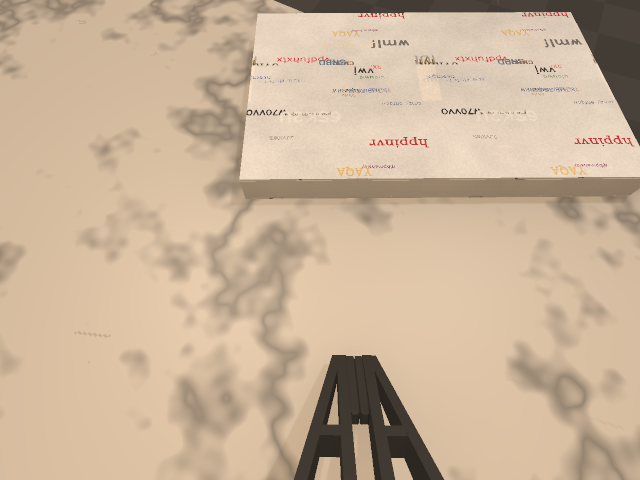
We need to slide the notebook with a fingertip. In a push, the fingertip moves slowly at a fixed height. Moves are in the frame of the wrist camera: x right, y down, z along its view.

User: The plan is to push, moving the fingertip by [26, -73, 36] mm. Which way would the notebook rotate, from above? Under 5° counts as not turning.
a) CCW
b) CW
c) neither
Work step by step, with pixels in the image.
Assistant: The push goes from [353, 360] to [410, 148].
In the image, it goes mostly up.
The center of mass is at [424, 95]. Projected to the push's height, it's at [423, 99].
The push's line passes through the center of mass.
Pushing up, through the center of mass, slides it with almost no turn.
Answer: c
